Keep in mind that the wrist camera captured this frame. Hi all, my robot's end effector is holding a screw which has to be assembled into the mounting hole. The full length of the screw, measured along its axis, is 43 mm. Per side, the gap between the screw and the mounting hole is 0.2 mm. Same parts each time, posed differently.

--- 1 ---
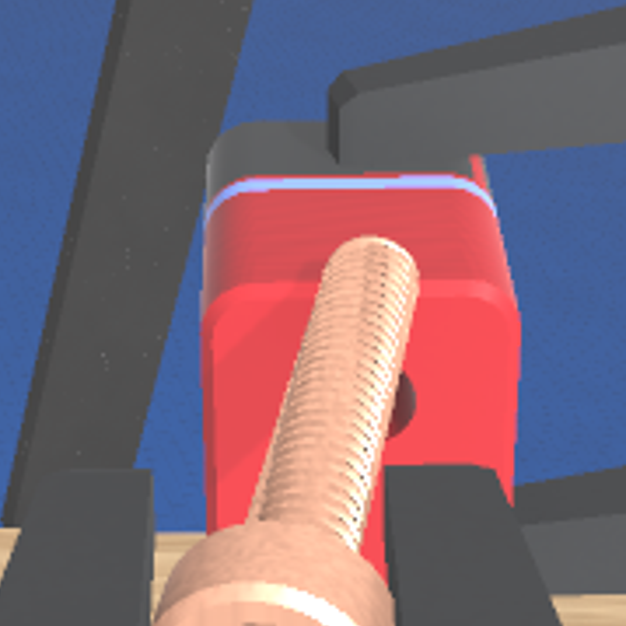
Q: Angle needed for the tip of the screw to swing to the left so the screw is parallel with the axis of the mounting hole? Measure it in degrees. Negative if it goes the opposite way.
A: +9

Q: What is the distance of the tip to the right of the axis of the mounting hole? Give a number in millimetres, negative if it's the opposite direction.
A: +1.1

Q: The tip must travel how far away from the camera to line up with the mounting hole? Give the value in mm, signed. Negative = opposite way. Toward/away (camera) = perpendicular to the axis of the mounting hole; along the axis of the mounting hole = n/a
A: +9.1
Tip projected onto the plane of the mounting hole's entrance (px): (371, 271)
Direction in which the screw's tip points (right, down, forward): [0.16, -0.53, 0.83]
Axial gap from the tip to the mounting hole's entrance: 0.8 mm

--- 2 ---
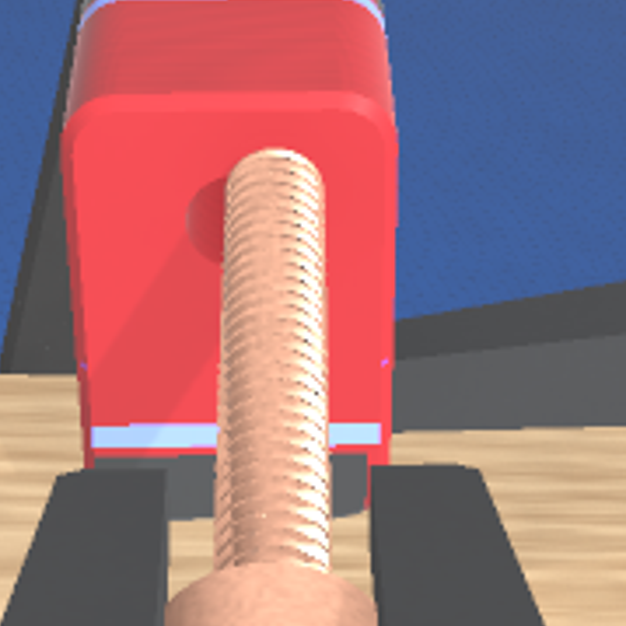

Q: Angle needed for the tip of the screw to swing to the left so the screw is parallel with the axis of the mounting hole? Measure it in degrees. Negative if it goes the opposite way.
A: +1

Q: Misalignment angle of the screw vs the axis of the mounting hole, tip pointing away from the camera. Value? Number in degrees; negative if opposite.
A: -8

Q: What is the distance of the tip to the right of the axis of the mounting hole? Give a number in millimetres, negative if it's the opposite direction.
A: +2.2

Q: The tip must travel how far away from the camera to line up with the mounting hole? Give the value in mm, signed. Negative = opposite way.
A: +2.7
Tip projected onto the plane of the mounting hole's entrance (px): (274, 182)
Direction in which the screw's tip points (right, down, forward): [0.01, -0.70, 0.72]
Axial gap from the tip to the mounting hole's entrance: 0.5 mm

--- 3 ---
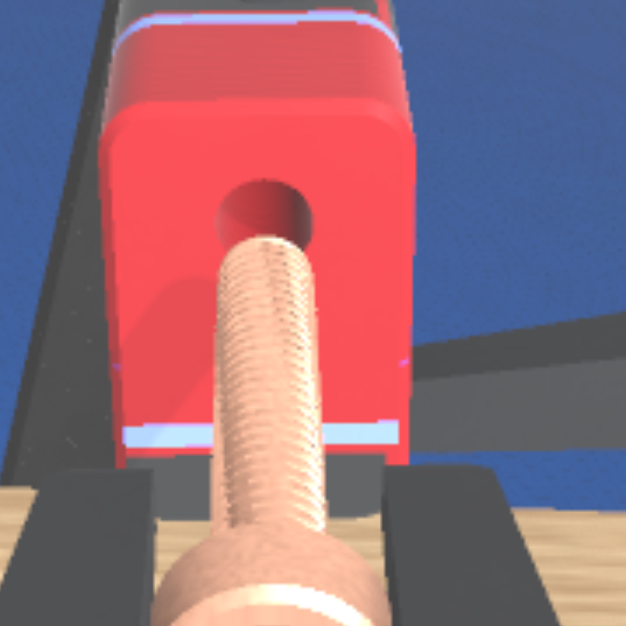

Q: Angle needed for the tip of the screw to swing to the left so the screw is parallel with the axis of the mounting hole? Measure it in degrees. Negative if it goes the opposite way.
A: 0

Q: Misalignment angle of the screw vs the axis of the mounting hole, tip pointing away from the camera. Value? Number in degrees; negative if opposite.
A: 0

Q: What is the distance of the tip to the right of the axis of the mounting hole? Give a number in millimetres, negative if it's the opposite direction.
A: 0.0

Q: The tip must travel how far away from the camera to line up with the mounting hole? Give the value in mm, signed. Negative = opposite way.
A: 0.0
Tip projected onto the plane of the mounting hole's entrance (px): (264, 224)
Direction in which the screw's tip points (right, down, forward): [-0.01, -0.53, 0.85]
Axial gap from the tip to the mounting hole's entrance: 7.6 mm

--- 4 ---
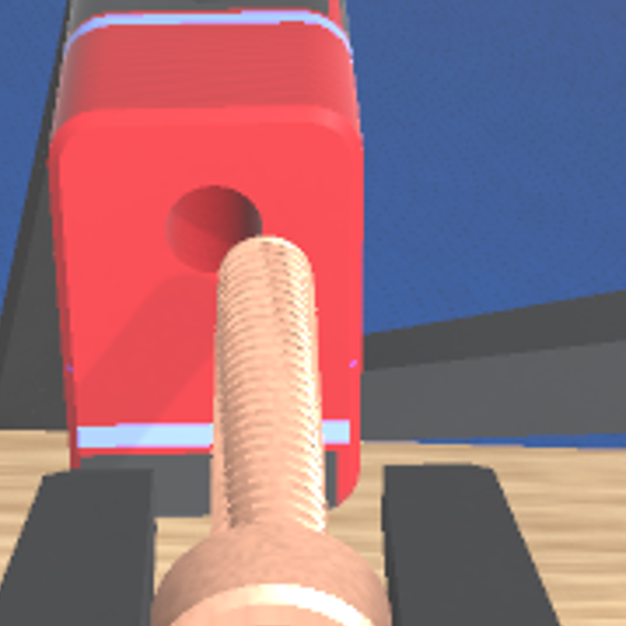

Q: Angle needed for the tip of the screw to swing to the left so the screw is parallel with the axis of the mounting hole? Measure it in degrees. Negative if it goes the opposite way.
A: 0

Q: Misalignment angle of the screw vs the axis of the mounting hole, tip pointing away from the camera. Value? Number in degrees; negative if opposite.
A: +2

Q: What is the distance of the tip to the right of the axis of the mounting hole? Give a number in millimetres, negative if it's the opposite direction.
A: +3.2

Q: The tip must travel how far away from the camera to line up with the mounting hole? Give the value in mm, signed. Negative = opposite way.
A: +1.0
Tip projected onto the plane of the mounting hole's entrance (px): (263, 215)
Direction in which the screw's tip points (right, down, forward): [-0.01, -0.53, 0.85]
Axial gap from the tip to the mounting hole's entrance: 8.3 mm
